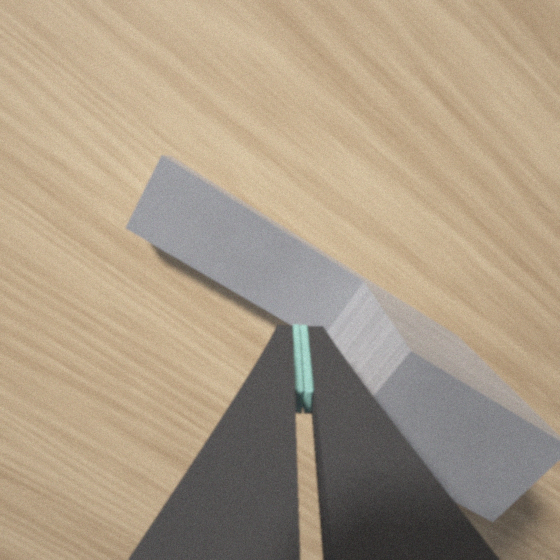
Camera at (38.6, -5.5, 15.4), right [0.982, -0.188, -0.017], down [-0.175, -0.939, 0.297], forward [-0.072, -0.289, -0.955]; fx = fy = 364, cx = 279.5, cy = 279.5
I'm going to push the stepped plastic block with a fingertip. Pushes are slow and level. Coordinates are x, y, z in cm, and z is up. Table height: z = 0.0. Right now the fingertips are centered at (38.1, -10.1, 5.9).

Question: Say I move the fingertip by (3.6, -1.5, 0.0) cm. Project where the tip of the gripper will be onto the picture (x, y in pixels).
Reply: (431, 358)

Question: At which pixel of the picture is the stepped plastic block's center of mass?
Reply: (374, 345)

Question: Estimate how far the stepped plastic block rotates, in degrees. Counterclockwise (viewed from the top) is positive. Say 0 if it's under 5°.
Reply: -13

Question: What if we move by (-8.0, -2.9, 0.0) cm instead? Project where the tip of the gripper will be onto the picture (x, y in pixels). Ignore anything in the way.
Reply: (72, 454)

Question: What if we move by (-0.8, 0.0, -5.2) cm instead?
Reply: (276, 283)
